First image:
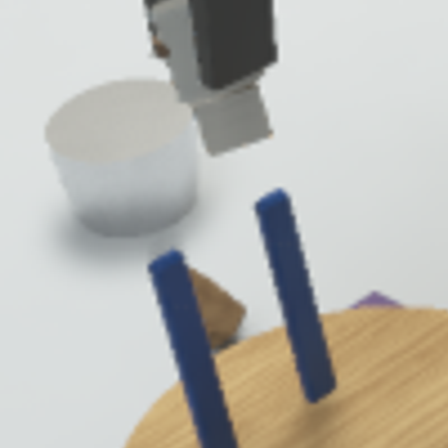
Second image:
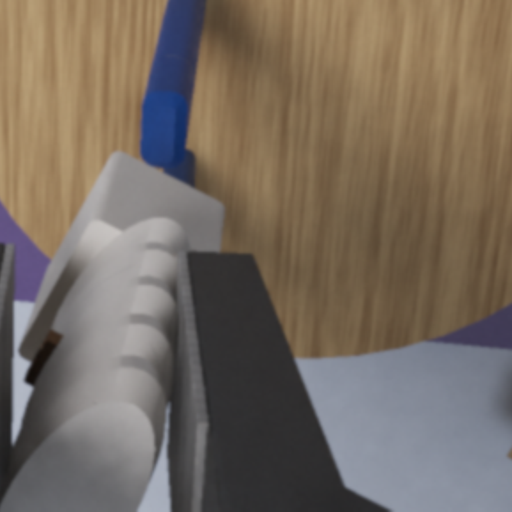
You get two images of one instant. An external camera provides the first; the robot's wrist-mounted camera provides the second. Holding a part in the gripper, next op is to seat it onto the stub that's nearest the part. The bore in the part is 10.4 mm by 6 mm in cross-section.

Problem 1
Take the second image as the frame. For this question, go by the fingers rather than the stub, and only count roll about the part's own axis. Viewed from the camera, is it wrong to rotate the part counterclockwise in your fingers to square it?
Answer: No
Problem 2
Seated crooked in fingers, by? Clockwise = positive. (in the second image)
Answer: +24°
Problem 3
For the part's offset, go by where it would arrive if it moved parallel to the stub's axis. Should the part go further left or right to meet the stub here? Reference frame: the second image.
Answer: right
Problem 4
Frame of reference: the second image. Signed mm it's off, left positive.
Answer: 0.9 mm
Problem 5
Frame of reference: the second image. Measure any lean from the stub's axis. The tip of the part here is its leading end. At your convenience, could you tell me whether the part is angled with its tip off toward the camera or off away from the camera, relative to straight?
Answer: Toward
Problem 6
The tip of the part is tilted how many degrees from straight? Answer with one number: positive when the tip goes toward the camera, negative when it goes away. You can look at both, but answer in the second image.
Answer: +2°
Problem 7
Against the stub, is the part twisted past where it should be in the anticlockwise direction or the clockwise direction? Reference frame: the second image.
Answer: clockwise
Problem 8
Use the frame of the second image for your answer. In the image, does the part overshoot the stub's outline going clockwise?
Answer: Yes.
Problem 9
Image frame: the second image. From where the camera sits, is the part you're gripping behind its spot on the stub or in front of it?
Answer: Behind
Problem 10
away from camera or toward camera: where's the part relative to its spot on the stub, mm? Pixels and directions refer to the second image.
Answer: away from camera, 4.2 mm
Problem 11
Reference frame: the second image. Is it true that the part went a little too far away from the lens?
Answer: Yes
